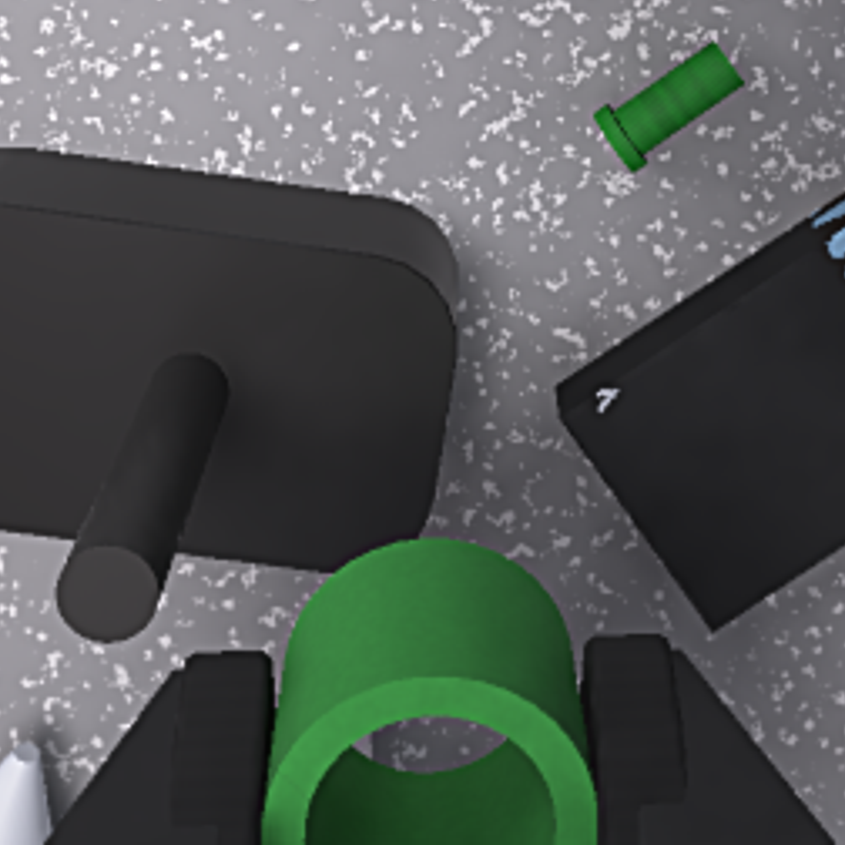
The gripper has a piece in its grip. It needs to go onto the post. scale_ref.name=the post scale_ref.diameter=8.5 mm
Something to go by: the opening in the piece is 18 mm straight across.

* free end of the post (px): (107, 594)
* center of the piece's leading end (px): (429, 672)
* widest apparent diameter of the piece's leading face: 291 px
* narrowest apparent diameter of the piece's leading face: 266 px
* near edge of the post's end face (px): (116, 546)
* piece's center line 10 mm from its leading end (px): (430, 762)
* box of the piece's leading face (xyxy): [283, 536, 573, 805]
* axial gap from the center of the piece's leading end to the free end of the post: 1 mm
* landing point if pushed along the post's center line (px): (429, 660)
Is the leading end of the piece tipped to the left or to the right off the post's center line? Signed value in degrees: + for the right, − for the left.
-2
